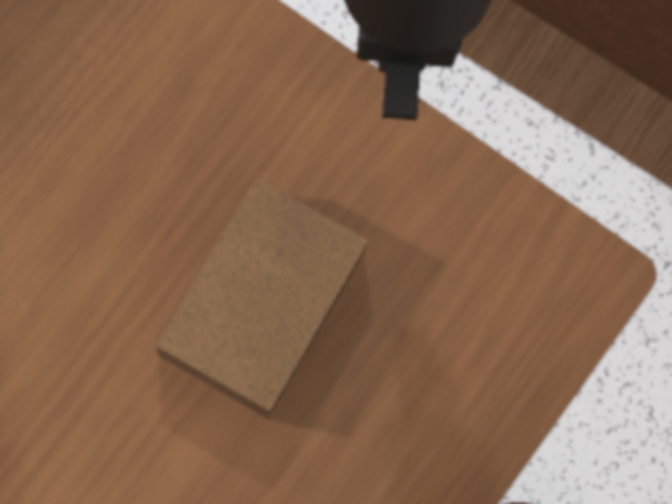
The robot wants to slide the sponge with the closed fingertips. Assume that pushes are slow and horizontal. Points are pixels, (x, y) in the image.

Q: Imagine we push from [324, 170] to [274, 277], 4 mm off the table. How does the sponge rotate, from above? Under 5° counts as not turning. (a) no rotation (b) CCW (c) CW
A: a
